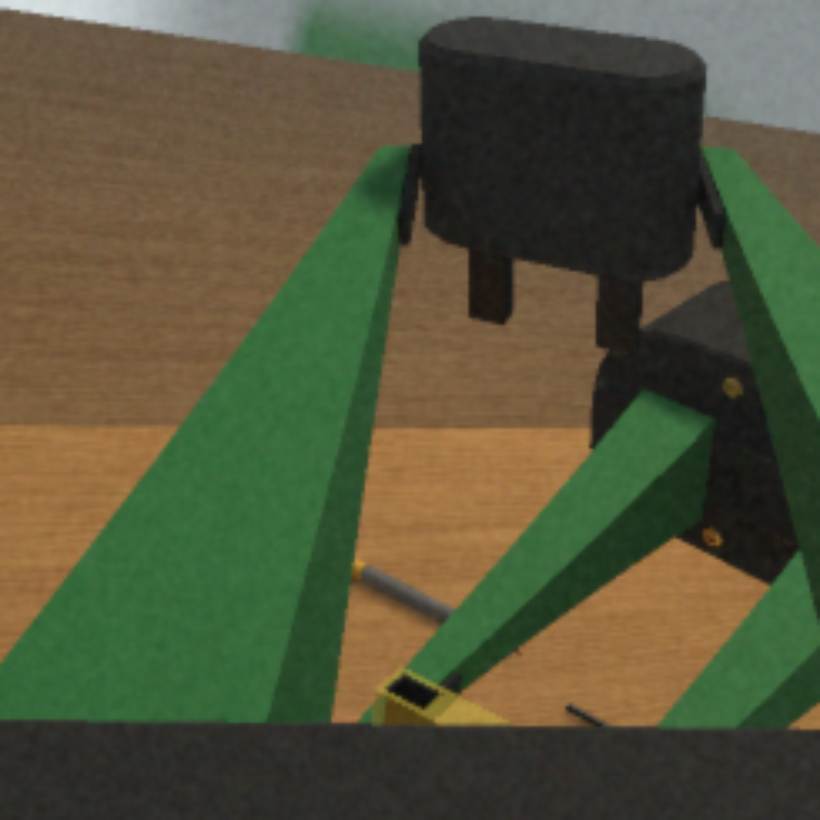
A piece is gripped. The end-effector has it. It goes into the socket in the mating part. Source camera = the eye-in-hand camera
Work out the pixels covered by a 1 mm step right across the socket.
6.1
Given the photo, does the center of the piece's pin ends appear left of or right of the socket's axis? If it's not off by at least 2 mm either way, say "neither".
right
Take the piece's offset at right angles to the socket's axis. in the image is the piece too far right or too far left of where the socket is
too far right
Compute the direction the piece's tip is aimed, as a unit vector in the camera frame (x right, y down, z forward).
[0.00, 0.92, 0.39]
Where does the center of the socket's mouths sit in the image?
(468, 720)
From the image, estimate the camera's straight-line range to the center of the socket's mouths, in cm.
22.4 cm
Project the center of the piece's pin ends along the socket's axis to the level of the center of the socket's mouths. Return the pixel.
(494, 695)
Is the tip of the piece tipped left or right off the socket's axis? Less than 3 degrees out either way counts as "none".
right
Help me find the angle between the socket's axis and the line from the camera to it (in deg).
54.5 degrees
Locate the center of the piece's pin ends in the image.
(553, 332)
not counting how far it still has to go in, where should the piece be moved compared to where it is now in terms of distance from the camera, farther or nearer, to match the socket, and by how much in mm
nearer, 7.7 mm
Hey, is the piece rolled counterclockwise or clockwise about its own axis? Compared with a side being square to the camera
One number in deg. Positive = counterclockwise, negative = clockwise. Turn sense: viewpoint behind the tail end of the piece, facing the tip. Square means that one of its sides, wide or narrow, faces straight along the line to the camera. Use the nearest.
-19.9
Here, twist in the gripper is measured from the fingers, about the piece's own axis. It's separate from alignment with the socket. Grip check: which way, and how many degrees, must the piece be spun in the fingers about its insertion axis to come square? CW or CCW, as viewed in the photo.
CCW 22.2°
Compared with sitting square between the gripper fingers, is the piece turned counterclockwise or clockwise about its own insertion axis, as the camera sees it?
Clockwise
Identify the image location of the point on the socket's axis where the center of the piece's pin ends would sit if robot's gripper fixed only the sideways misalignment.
(527, 343)
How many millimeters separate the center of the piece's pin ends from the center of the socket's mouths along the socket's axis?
65.7 mm
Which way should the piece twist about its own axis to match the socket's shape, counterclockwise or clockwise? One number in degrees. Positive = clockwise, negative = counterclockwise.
8.4
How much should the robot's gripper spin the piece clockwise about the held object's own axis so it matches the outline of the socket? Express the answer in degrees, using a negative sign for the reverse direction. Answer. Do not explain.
8.4
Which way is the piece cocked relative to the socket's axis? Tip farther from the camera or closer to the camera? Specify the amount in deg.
farther, 14.5 degrees
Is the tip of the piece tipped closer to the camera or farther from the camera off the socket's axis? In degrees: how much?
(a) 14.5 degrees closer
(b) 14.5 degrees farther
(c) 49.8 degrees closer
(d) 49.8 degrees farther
b
